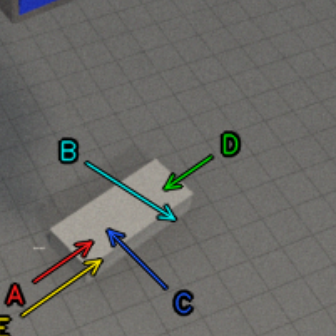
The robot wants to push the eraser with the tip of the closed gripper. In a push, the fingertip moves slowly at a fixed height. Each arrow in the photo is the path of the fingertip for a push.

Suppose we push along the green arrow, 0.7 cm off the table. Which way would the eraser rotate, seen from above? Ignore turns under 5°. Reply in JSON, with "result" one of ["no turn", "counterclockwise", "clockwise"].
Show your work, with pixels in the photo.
The push goes from (211, 157) to (165, 188).
In the photo, it goes mostly left.
The center of mass is at (121, 219).
The push's line passes through the center of mass.
Pushing left, through the center of mass, slides it with almost no turn.
Answer: {"result": "no turn"}
